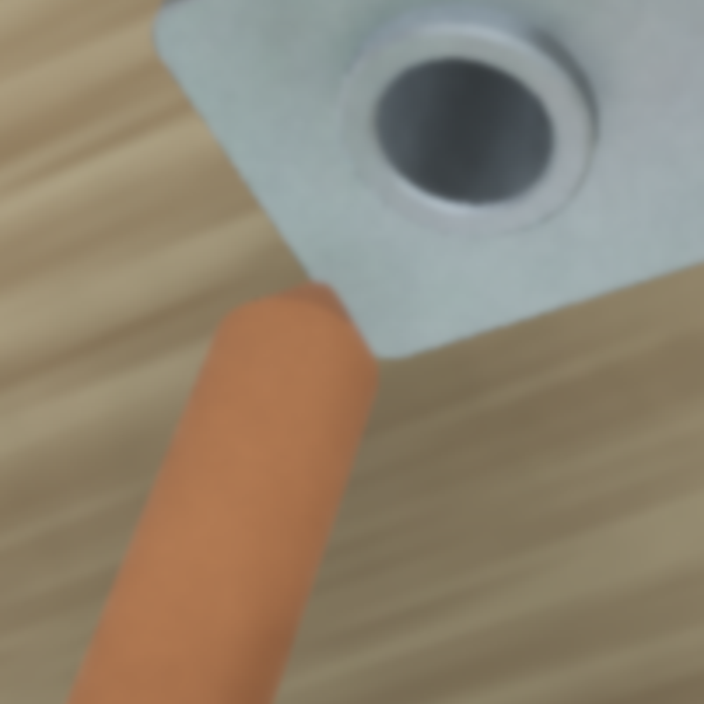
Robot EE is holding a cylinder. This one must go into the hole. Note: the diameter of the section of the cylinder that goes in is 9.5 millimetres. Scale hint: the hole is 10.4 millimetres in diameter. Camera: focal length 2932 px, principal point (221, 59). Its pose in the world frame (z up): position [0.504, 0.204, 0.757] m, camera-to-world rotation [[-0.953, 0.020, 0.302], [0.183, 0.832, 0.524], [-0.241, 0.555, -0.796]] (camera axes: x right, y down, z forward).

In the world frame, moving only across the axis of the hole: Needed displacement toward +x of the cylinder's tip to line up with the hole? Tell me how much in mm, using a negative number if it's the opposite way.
-7.7
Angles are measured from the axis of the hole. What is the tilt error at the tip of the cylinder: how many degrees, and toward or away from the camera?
3° toward the camera
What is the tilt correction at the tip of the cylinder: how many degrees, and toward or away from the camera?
3° away from the camera
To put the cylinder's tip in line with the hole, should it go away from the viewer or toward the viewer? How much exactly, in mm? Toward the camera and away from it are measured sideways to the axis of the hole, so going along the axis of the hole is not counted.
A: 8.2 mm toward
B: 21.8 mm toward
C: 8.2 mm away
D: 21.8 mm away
A
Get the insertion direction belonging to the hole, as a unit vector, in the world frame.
[0.00, 0.00, -1.00]
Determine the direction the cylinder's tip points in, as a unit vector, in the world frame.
[-0.03, -0.04, -1.00]
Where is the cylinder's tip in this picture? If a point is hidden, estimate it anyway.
(319, 296)
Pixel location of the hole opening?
(462, 136)
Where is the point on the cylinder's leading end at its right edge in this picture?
(338, 303)
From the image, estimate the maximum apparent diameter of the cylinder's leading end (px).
40
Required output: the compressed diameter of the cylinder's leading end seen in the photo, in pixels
29
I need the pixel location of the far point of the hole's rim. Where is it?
(439, 203)
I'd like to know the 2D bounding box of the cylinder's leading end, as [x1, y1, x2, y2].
[300, 281, 339, 311]
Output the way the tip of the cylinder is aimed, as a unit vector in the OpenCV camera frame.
[0.26, -0.59, 0.76]
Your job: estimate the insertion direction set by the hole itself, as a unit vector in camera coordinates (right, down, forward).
[0.24, -0.55, 0.80]
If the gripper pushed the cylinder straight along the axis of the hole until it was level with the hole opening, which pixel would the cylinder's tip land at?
(347, 215)
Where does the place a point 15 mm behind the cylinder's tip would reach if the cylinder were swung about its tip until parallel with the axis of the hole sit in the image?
(258, 472)
